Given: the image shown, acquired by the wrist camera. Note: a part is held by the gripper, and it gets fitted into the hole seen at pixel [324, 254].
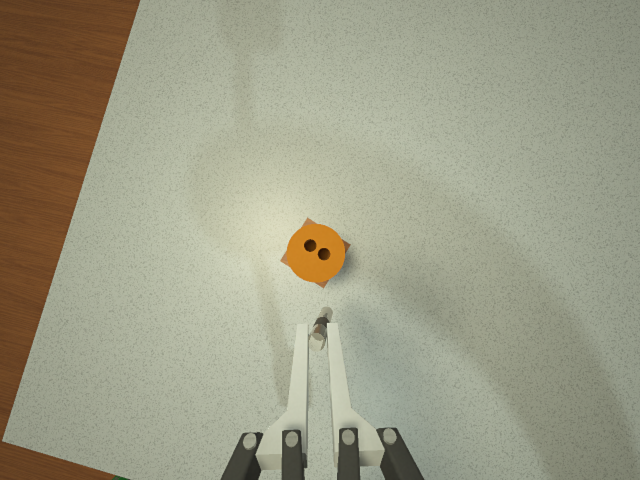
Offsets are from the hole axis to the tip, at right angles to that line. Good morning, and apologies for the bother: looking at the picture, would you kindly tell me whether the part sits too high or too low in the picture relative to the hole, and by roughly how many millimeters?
Too low, by 44 mm
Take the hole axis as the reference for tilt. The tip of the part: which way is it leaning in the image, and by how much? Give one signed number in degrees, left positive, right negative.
-8°
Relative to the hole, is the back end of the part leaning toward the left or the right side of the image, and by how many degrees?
Toward the left side, 8 degrees
